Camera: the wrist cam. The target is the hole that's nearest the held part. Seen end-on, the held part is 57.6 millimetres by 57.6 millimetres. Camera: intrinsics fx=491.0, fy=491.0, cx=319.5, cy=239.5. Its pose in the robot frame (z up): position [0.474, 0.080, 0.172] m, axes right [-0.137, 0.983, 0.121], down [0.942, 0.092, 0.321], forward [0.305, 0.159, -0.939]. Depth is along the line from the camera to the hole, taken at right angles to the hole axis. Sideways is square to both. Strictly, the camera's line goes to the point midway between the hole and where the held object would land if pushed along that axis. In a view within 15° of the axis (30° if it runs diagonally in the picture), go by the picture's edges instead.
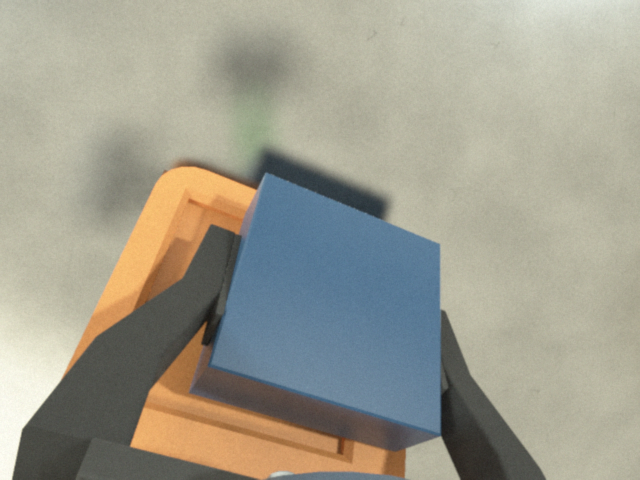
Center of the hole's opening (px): [261, 313]
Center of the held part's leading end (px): [314, 324]
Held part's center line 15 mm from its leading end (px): [335, 303]
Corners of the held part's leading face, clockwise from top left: [244, 214], [404, 275], [394, 452], [187, 393]
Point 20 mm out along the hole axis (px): [286, 282]
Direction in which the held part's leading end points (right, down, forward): [-0.40, 0.51, 0.77]
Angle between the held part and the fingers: 70°
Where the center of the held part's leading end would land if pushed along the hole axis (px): [312, 326]

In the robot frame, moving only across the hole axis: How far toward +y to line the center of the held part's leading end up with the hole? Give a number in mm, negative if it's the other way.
-15.2

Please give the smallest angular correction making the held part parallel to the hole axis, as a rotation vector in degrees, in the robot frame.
[0, 0, 0]

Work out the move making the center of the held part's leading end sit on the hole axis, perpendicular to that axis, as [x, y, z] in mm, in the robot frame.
[-3.5, -15.2, 1.1]

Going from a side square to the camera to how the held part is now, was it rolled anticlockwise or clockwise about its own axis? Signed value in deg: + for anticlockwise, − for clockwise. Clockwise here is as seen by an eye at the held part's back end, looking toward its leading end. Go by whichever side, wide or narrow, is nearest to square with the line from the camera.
+32
